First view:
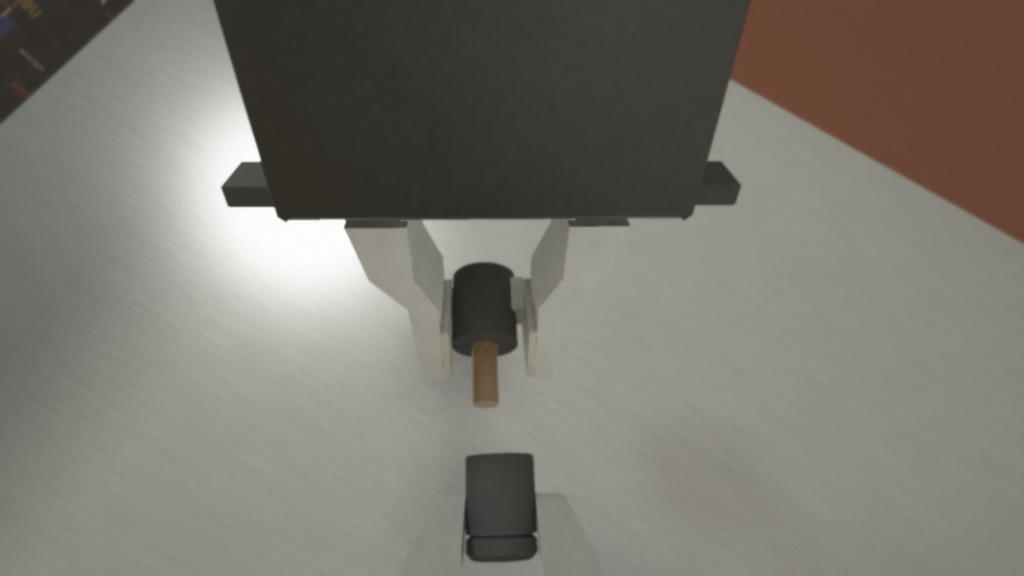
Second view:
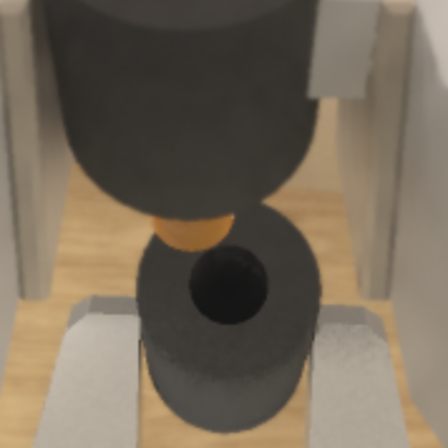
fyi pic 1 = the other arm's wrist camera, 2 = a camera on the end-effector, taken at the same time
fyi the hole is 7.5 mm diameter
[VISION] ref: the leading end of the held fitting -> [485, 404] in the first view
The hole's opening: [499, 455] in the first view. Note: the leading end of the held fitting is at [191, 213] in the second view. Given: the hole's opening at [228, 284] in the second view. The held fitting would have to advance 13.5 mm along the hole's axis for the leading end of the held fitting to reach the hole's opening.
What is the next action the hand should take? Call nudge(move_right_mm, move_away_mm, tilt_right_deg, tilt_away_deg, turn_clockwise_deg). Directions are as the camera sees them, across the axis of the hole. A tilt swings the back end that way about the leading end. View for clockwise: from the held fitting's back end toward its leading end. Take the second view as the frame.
nudge(3.4, -1.8, 0, -7, 0)
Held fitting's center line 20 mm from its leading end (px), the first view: [484, 337]
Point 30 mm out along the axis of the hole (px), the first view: [496, 343]
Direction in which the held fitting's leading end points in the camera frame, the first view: [0.04, 0.87, -0.48]
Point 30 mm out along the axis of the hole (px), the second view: [235, 158]
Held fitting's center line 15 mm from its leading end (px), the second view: [190, 119]
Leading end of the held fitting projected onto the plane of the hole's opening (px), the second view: [193, 264]
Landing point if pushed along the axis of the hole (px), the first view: [486, 456]
